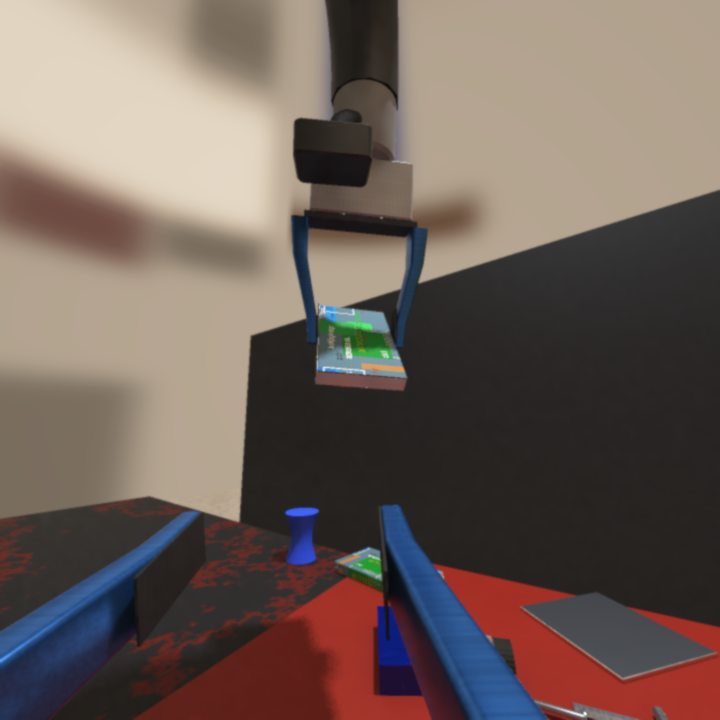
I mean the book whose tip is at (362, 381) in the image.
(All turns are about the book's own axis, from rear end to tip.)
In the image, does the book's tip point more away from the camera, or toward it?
toward

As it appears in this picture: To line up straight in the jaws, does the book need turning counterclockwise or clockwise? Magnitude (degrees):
3 degrees counterclockwise

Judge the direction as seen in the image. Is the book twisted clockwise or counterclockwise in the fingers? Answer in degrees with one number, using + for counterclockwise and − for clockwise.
-3
